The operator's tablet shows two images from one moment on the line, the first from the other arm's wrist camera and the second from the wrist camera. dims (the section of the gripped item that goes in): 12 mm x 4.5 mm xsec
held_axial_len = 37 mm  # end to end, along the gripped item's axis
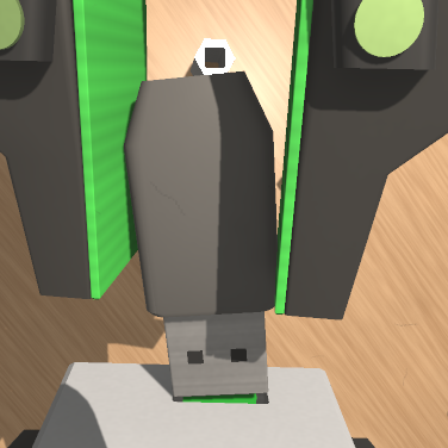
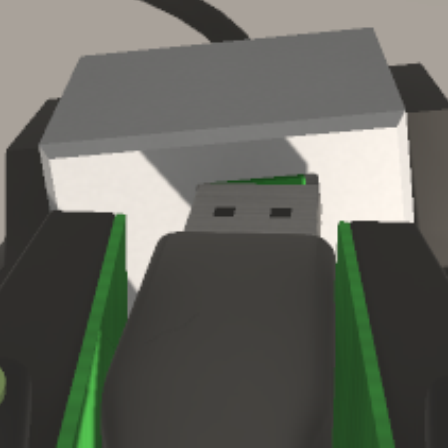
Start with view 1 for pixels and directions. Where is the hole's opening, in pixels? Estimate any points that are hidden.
[220, 392]

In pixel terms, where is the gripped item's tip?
[220, 386]

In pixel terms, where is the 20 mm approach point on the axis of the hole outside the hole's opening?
[226, 245]

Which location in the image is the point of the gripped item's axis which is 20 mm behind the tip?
[207, 237]

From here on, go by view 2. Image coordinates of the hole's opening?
[259, 199]

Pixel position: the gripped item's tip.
[259, 203]

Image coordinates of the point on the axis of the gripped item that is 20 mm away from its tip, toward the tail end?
[234, 330]

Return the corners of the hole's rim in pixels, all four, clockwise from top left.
[195, 183], [318, 172], [322, 215], [201, 226]

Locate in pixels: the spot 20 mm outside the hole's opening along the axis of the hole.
[262, 327]

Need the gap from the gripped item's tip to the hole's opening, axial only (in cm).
0.08

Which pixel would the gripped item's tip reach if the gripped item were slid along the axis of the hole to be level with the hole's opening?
[259, 199]

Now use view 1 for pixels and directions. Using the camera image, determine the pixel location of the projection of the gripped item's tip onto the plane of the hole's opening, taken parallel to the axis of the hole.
[220, 392]

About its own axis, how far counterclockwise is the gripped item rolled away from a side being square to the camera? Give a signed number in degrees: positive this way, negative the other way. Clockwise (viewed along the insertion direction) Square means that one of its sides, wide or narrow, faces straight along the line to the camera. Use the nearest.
-4.2

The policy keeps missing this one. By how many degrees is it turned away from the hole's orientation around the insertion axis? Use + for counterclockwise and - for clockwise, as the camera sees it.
-3.1°

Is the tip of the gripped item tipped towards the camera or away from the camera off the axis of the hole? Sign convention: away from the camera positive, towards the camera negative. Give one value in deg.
-1.0

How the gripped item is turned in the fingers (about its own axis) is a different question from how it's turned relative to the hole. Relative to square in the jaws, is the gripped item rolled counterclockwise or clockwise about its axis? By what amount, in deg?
4.7 deg counterclockwise

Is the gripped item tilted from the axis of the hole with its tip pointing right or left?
right

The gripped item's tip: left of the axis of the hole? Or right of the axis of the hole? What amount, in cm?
0.01 cm right

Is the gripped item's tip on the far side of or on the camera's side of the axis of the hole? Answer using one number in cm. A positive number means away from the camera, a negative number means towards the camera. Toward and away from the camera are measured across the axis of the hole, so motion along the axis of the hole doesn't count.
0.00

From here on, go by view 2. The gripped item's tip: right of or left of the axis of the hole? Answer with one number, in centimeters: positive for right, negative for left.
0.01
